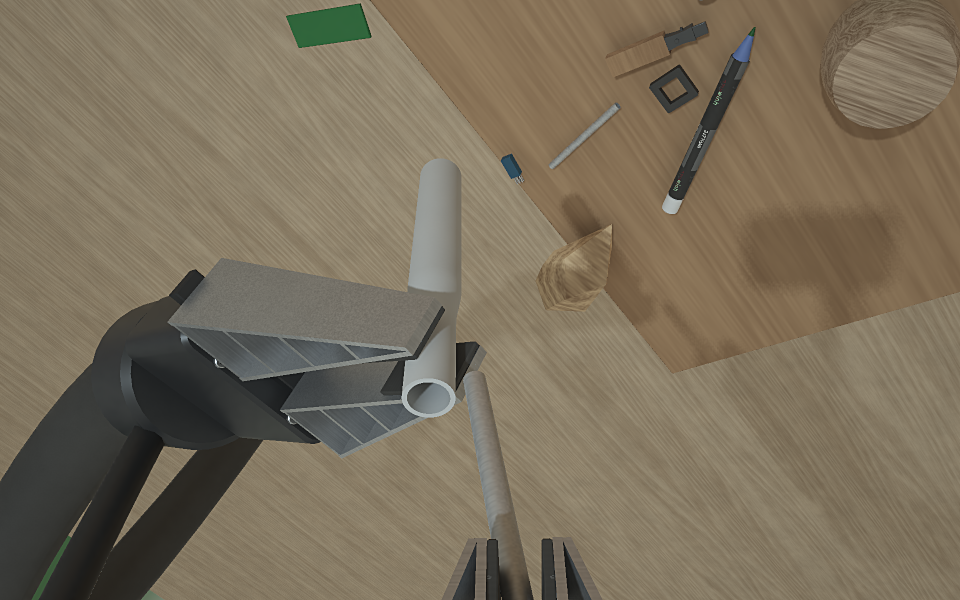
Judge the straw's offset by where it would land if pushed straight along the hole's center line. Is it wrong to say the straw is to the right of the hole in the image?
No

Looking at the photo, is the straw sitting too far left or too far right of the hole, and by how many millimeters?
Too far right, 11.2 mm

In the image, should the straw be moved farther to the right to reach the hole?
No

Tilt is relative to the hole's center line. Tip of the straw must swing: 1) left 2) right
2

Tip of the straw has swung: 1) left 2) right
1

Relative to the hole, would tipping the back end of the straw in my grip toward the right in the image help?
No

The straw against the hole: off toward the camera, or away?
toward the camera

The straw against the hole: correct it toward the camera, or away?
away

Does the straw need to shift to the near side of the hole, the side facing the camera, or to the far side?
far
